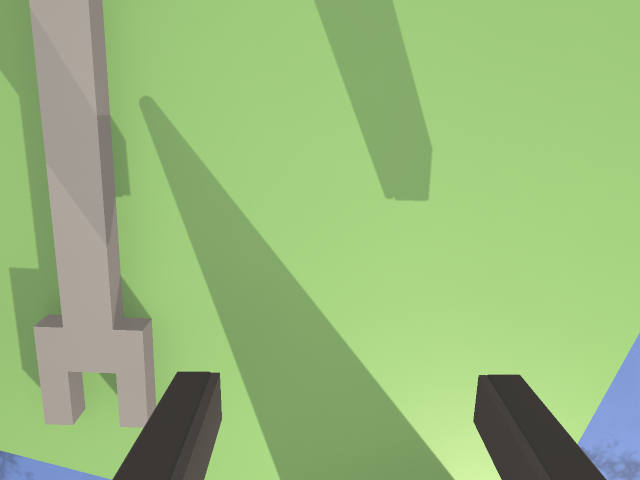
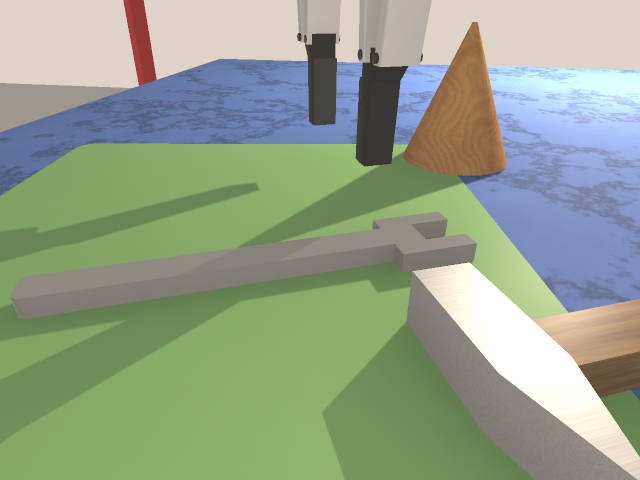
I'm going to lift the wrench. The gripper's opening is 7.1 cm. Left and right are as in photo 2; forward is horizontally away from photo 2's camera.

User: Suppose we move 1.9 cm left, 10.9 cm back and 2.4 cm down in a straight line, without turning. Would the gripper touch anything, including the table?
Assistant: No.
